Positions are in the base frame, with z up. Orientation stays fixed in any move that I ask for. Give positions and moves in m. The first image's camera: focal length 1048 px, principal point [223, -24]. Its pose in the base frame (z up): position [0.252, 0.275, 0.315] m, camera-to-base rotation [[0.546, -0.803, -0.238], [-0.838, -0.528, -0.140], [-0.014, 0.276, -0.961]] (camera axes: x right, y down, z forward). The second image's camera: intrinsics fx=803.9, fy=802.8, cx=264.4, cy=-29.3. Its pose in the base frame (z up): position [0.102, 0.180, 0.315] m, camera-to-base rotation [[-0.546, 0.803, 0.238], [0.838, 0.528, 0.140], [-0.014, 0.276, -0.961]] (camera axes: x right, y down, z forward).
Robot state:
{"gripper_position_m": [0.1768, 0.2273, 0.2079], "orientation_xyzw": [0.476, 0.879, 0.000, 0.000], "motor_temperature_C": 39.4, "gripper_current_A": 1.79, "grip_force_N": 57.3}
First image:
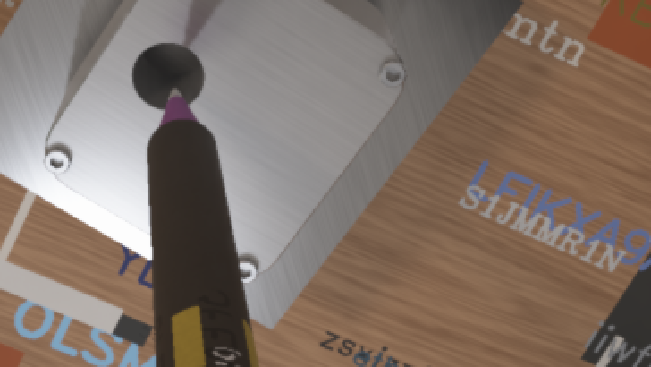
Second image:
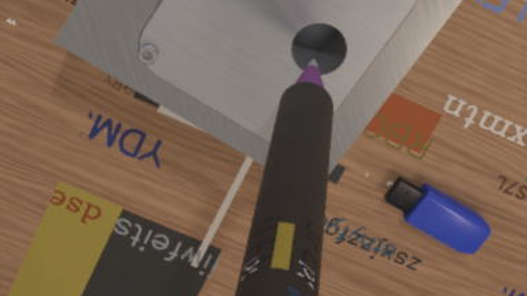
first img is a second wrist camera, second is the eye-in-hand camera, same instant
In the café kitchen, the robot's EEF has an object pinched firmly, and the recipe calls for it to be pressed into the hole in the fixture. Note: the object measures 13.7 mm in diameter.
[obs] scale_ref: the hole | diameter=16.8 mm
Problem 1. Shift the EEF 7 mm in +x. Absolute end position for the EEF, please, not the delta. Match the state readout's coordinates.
[0.1838, 0.2273, 0.2079]
